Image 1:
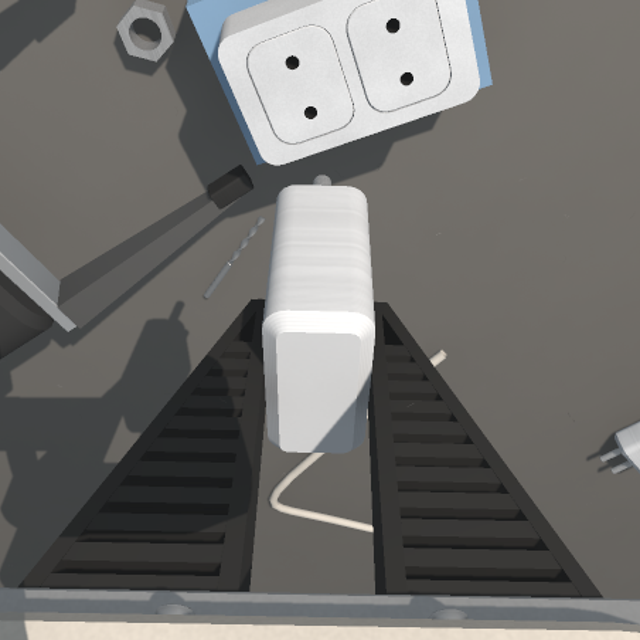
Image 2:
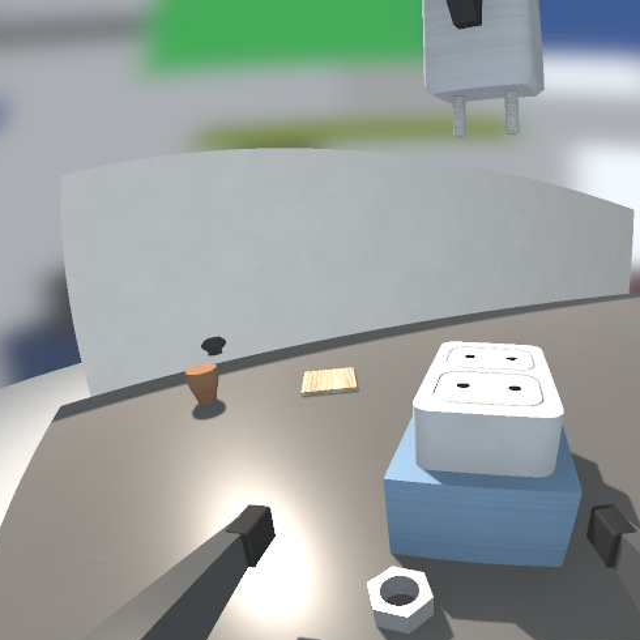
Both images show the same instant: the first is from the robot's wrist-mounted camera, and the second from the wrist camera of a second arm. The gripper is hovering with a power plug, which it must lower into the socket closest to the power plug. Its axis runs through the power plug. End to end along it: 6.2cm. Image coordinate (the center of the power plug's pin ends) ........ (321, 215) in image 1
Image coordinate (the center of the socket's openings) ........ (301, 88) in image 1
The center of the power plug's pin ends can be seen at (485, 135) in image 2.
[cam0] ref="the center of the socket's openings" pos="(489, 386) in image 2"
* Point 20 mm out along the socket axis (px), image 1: (303, 112)
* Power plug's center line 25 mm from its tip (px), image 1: (320, 276)
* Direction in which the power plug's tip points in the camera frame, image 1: [0.00, -0.69, 0.73]
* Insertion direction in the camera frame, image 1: [-0.06, -0.67, 0.74]
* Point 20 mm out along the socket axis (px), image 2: (491, 333)
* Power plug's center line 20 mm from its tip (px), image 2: (484, 82)
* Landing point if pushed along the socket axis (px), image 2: (481, 383)
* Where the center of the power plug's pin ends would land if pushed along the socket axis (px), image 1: (307, 77)
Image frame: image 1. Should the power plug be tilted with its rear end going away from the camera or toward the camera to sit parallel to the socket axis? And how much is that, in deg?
1° toward
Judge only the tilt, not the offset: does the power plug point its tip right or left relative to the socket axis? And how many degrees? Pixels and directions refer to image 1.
4° right
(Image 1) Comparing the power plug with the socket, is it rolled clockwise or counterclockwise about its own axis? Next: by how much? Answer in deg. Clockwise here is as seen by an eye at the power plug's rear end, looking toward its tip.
20° clockwise
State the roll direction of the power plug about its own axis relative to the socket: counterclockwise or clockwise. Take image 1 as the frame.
Clockwise
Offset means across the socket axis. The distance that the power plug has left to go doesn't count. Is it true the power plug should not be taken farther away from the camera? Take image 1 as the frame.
No
